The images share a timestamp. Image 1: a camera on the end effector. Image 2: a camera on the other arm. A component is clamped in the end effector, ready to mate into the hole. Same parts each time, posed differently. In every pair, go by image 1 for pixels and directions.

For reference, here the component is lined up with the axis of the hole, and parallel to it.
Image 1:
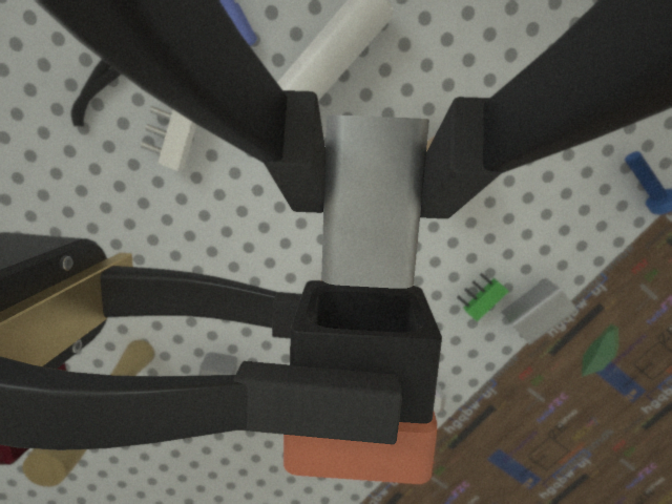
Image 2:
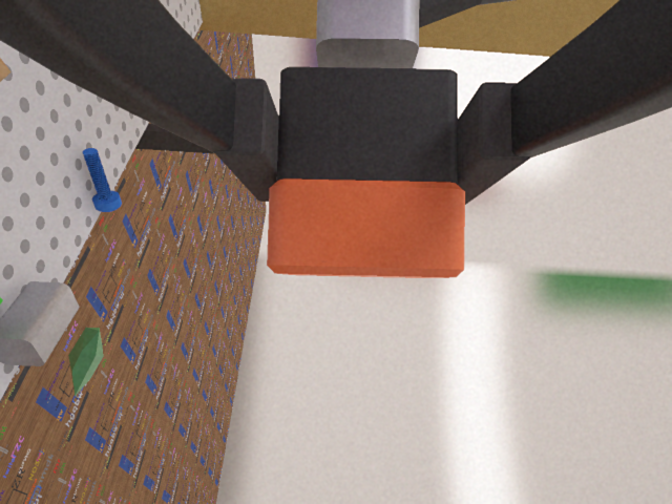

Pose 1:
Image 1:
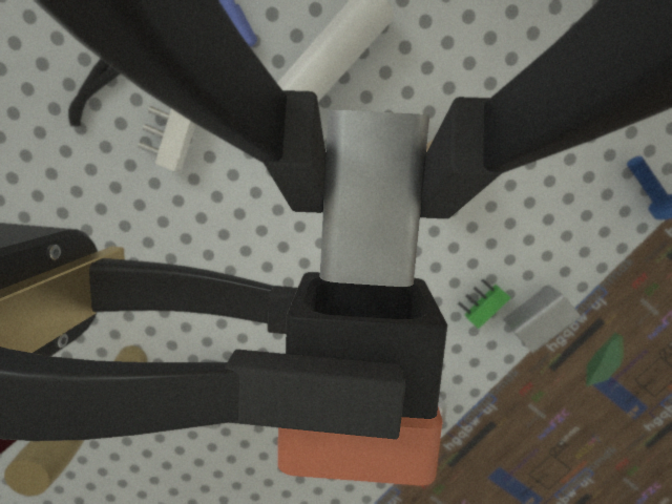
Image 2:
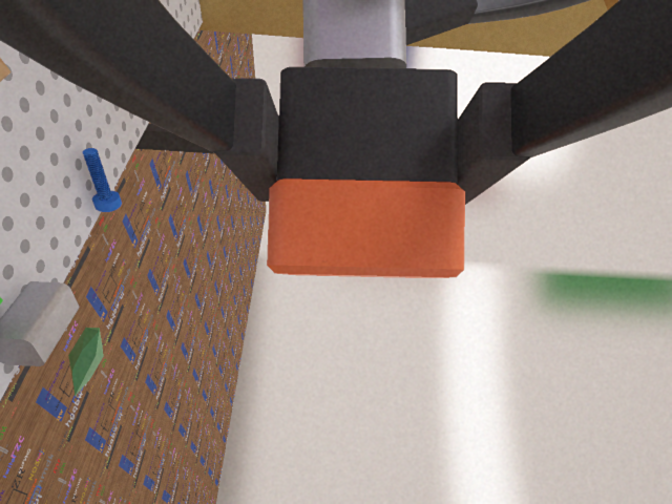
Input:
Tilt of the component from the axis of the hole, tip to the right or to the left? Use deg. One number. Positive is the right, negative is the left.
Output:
0
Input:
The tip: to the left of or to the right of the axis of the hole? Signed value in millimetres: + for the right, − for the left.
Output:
0
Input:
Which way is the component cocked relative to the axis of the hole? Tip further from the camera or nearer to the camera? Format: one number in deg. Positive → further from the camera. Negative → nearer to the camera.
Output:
-2
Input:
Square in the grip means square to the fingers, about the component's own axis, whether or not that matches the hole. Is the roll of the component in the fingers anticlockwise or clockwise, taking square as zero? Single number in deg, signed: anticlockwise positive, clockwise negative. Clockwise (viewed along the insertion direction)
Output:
0
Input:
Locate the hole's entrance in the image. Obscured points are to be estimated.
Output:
(365, 294)
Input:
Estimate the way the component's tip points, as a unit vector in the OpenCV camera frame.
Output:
[-0.06, 0.98, 0.20]

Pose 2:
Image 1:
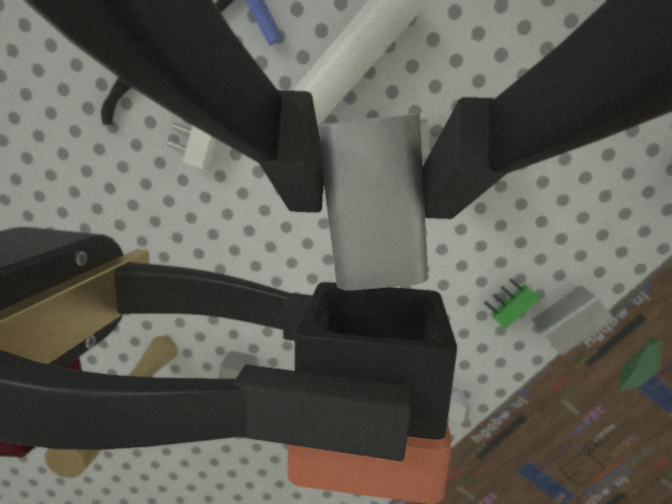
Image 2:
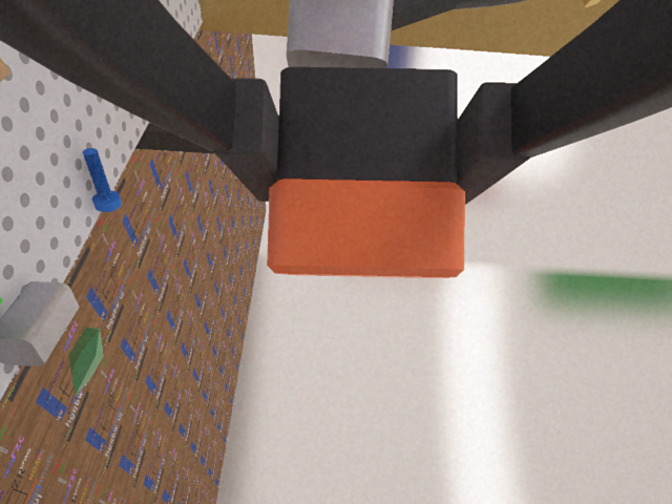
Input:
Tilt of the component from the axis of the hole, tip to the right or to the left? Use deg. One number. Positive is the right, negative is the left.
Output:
9
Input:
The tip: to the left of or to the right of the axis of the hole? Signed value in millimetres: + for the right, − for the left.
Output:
0
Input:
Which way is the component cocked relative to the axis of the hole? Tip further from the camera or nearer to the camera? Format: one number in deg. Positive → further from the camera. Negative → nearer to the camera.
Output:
3
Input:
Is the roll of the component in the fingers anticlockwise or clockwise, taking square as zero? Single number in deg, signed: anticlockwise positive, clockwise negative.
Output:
0
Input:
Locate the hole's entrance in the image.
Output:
(376, 309)
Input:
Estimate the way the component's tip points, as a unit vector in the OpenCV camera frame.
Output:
[0.12, 0.94, 0.31]

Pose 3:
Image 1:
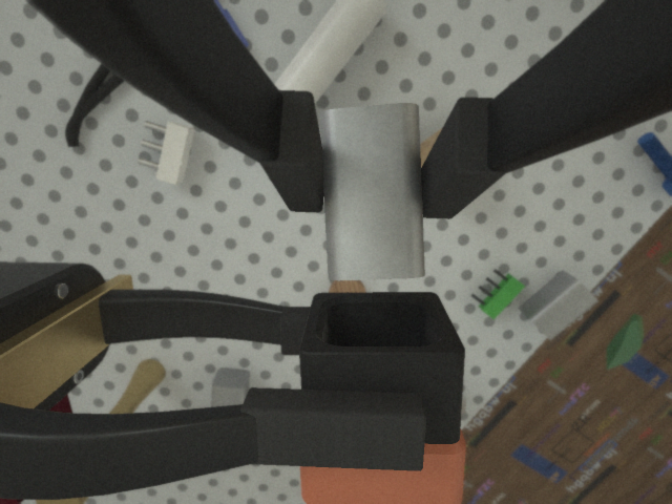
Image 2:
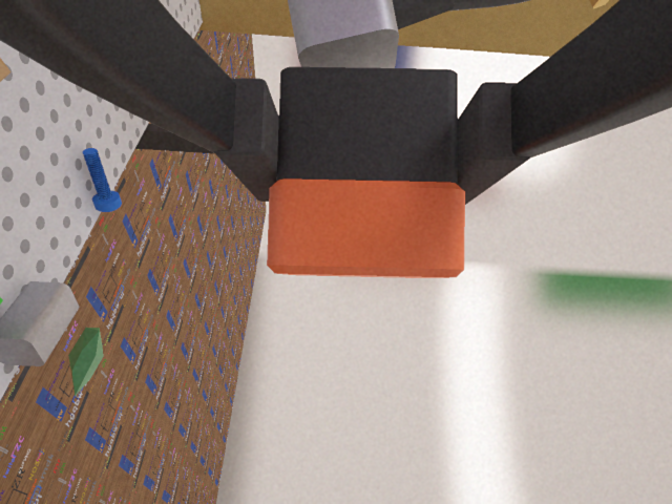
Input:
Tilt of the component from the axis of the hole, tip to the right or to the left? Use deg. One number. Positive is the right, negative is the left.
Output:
2
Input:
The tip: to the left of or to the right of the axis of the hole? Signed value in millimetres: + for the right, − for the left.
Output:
0
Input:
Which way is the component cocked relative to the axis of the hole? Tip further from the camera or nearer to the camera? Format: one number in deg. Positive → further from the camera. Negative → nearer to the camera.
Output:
-12
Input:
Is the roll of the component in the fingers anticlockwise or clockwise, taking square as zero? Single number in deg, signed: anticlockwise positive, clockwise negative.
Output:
-5
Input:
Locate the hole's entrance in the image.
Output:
(377, 317)
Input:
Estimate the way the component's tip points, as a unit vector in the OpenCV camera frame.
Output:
[0.05, 1.00, 0.06]

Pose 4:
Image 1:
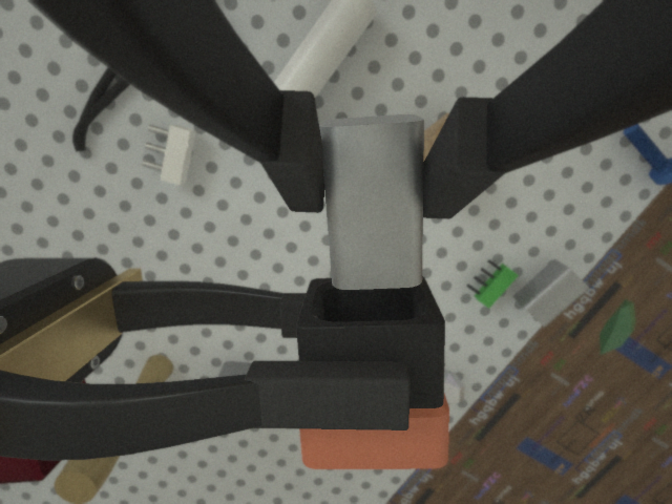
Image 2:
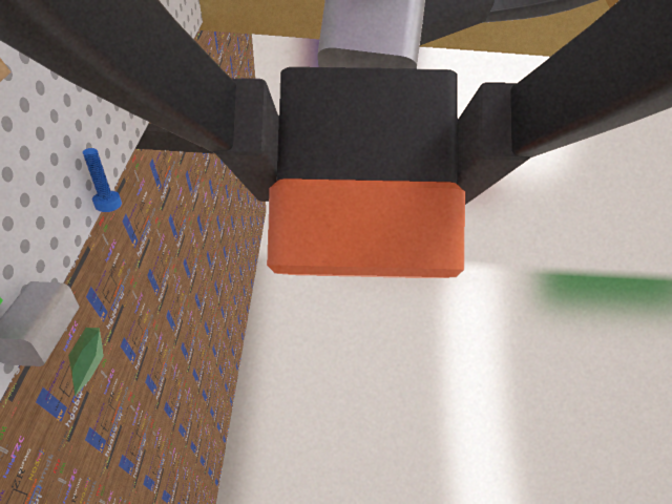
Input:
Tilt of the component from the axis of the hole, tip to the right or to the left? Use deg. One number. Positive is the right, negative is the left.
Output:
0
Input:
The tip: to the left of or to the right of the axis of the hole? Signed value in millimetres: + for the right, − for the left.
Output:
2
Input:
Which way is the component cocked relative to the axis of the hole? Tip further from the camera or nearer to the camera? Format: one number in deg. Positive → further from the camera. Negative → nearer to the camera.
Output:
6
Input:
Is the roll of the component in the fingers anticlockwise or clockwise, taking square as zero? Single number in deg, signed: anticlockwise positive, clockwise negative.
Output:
1
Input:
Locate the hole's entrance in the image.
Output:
(368, 297)
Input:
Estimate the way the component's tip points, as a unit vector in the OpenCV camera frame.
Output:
[0.07, 0.93, 0.37]

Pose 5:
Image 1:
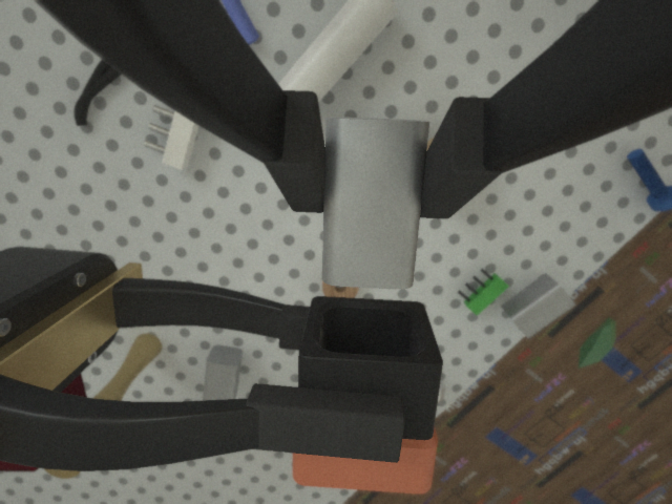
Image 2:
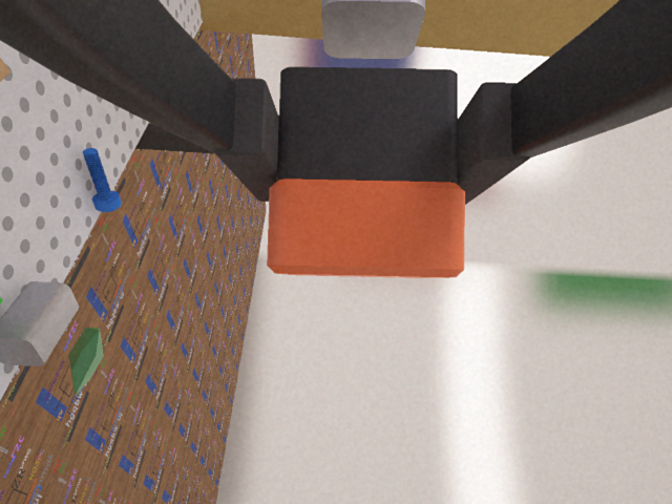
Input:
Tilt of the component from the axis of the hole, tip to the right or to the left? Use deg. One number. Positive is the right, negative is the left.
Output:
0
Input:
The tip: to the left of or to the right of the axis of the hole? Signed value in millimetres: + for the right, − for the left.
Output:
-2
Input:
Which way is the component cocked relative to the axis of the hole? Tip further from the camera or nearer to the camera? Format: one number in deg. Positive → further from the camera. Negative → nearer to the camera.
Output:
0
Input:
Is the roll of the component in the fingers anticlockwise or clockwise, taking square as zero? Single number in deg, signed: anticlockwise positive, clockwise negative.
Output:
0
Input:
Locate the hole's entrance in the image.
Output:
(369, 325)
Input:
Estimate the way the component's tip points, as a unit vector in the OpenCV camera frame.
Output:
[-0.04, 0.95, 0.32]
